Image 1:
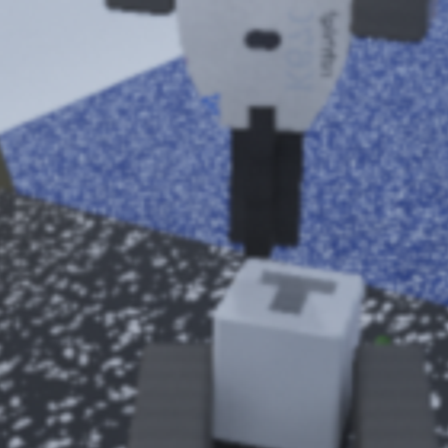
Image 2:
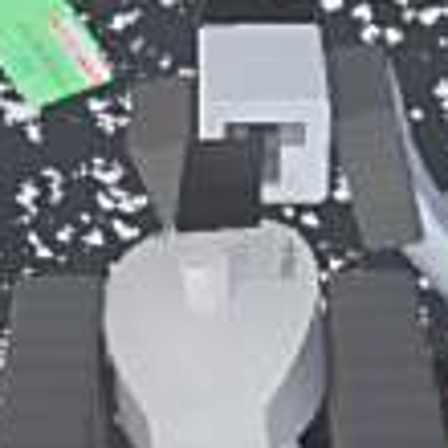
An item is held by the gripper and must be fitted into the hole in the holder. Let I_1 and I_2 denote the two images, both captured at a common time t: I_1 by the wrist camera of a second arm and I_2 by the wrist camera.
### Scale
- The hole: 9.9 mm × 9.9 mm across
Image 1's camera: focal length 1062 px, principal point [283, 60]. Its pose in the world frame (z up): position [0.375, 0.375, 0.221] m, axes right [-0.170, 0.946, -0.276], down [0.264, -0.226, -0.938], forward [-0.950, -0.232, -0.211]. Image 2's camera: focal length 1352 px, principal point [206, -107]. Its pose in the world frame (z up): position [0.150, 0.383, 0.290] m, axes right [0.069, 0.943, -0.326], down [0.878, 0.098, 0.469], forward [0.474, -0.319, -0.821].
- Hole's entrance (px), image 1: [292, 293]
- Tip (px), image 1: [261, 249]
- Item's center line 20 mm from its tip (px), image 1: [266, 90]
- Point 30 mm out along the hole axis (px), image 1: [306, 61]
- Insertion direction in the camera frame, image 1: [-0.05, 0.96, 0.28]
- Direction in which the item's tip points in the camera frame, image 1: [-0.03, 0.99, 0.11]
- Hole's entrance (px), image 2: [264, 154]
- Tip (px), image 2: [228, 168]
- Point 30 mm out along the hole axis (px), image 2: [276, 340]
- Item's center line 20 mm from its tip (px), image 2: [221, 266]
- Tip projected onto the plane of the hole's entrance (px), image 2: [227, 144]
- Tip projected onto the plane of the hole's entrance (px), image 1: [259, 282]
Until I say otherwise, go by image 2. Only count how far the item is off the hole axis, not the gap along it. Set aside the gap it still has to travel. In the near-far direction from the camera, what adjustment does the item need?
Move it farther from the camera.
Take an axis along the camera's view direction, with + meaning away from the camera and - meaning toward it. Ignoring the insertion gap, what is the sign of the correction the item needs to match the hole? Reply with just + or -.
+
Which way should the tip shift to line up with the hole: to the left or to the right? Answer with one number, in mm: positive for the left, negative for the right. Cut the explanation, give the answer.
-4.5
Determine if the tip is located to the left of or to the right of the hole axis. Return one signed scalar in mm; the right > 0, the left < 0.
-4.5
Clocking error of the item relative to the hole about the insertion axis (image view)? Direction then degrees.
CCW 6 deg
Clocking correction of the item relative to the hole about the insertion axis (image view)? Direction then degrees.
CW 6 deg
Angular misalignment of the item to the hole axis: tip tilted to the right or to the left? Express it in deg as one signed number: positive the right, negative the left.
3
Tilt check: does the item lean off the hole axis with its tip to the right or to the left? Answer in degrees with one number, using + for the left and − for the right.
-3
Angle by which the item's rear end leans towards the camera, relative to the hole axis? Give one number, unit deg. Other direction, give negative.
9
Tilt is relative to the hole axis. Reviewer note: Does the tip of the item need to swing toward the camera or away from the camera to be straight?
The tip needs to swing 9° toward the camera.
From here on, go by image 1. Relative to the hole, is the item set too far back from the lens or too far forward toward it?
Too far back from the lens, 2.5 mm.
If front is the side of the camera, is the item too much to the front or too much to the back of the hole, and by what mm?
Too much to the back, 2.5 mm.
